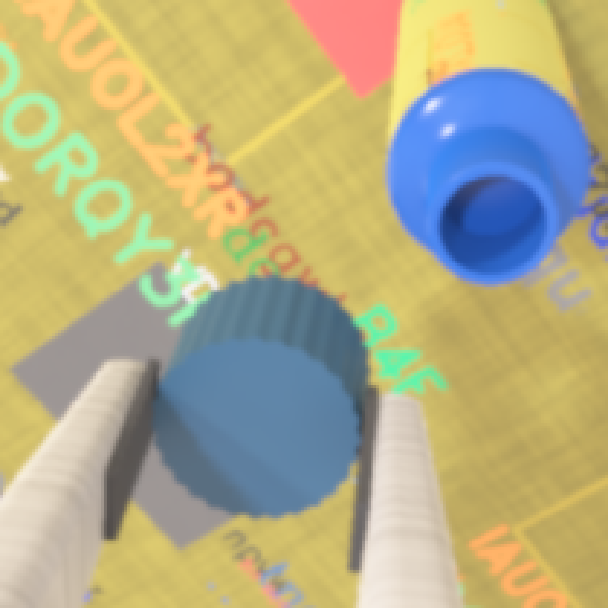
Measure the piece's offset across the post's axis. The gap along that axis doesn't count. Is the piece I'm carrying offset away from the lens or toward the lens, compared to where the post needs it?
It's offset away from the lens.
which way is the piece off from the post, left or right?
left
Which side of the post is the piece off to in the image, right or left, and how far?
Left, 25.5 mm
